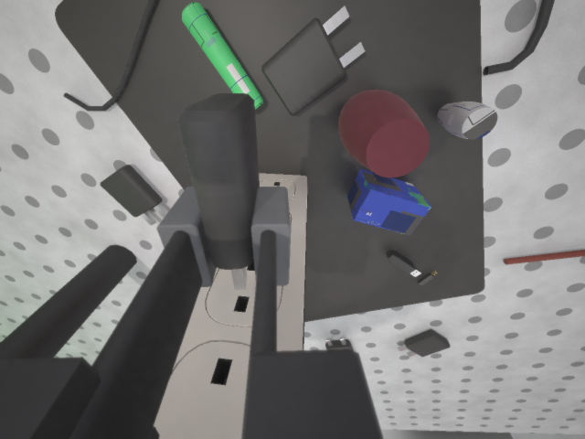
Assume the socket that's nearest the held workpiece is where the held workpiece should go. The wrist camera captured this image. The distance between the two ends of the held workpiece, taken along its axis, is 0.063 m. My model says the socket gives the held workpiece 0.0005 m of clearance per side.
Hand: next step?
Roll the held workpiece 8 deg clockwise, as seen from its tail end. Then guide it straight in.
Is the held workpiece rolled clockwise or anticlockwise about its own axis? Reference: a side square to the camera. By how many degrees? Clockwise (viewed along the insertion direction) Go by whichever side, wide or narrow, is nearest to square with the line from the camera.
12 deg clockwise
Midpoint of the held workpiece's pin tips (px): (244, 262)
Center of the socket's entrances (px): (247, 282)
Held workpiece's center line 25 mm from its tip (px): (238, 215)
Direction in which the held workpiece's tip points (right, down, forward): [-0.01, 0.84, 0.55]
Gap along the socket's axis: 0.0136 m
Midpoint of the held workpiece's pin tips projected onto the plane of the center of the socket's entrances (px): (247, 283)
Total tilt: 0 deg
